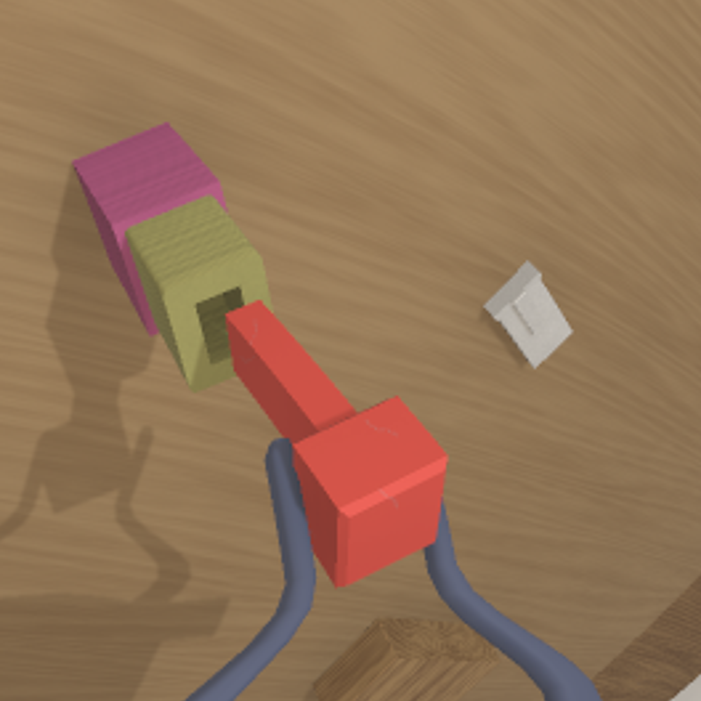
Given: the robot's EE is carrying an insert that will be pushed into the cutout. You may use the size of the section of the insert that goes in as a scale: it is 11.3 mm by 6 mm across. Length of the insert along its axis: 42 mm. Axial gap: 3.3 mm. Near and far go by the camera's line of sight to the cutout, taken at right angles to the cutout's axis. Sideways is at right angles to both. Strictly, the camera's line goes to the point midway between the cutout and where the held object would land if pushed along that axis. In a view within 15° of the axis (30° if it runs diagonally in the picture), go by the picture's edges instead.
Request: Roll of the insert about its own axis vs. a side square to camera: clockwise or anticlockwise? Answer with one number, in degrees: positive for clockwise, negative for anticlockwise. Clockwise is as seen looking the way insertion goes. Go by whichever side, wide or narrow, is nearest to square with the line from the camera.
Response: +24

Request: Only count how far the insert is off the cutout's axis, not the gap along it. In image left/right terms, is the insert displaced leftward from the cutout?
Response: No

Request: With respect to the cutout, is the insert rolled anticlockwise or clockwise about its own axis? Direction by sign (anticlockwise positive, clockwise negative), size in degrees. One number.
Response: -4

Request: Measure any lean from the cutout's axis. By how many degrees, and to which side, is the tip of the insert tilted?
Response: 6° to the left

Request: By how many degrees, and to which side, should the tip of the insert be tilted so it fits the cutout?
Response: 6° to the right

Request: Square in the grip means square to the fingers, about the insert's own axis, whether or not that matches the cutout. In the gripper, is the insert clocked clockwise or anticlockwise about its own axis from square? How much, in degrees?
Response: Anticlockwise, 21 degrees
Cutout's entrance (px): (225,326)
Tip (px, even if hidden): (244,333)
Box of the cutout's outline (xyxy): [194, 285, 253, 365]
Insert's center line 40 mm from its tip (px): (387,518)
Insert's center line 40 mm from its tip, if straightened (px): (359,532)
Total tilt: 6 degrees
